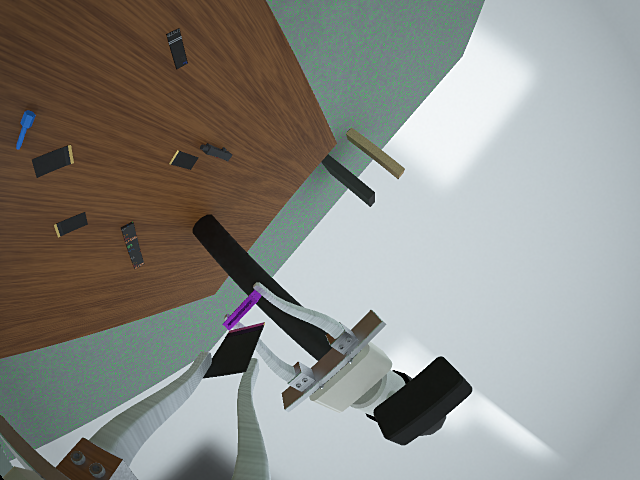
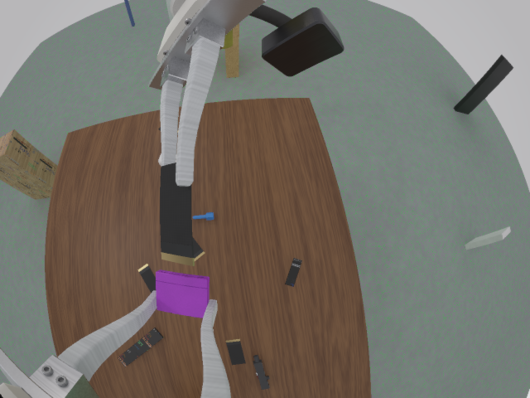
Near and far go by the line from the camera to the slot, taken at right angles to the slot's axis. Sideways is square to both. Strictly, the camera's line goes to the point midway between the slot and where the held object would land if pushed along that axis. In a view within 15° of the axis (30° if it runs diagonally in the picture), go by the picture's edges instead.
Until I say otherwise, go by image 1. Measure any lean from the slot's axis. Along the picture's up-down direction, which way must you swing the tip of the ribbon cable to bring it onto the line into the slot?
Downward
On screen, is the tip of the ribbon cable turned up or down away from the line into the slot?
up
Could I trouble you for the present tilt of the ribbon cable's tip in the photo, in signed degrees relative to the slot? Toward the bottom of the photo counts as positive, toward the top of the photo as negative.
-6°
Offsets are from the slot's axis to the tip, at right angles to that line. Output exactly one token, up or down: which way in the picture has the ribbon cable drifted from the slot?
down
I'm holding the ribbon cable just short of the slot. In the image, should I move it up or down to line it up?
up
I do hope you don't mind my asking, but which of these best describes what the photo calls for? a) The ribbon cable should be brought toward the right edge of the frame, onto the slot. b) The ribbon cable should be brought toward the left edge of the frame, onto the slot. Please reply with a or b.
b
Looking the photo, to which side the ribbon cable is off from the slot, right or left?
Right
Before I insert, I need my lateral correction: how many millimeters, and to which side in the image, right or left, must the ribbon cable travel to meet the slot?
6.7 mm, left
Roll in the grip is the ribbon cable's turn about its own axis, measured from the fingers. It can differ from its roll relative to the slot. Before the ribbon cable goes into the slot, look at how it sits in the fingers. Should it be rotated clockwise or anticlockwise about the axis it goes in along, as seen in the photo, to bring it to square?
It should be rotated clockwise.
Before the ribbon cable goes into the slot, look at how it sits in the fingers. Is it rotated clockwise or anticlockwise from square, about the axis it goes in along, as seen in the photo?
It's rotated anticlockwise from square.
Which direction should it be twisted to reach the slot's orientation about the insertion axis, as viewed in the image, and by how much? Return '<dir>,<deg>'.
counterclockwise,28
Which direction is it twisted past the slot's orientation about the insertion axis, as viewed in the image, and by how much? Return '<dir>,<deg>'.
clockwise,28
